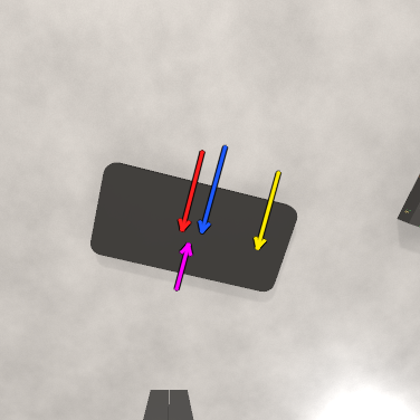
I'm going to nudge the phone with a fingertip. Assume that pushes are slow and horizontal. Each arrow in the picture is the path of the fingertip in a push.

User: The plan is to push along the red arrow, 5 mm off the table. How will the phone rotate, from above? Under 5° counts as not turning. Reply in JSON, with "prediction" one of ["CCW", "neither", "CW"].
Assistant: {"prediction": "CCW"}
